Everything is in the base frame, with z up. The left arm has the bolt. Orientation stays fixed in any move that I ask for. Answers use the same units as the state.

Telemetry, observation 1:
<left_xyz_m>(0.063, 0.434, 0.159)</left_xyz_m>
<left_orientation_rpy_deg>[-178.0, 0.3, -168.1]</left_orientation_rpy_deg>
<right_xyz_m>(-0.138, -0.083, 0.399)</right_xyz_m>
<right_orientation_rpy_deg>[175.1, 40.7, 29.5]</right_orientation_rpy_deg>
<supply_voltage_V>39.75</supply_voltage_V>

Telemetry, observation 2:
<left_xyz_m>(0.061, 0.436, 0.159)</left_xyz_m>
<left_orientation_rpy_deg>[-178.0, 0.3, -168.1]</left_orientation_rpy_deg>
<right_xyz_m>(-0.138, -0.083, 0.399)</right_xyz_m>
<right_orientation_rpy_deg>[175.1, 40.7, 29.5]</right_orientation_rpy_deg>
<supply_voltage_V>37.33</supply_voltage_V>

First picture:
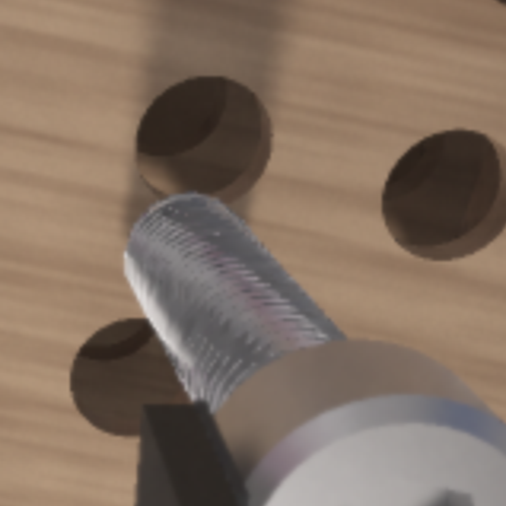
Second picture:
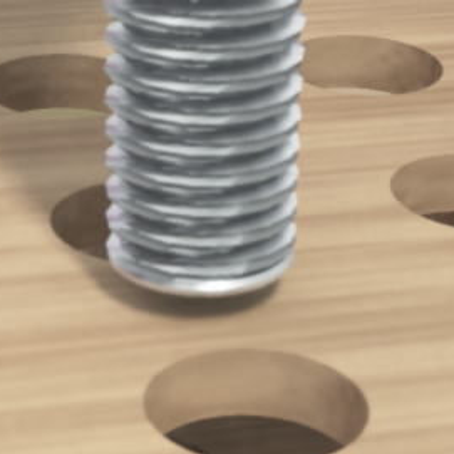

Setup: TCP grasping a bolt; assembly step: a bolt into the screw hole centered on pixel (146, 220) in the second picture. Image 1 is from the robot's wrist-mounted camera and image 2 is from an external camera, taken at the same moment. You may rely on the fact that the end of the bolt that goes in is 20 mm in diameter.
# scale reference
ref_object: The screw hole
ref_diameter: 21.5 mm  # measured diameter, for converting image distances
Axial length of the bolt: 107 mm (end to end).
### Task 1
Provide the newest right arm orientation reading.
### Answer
[175.1, 40.7, 29.5]
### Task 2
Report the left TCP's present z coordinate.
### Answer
0.159 m
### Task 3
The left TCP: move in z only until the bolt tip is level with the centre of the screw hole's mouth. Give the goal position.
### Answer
(0.061, 0.436, 0.156)
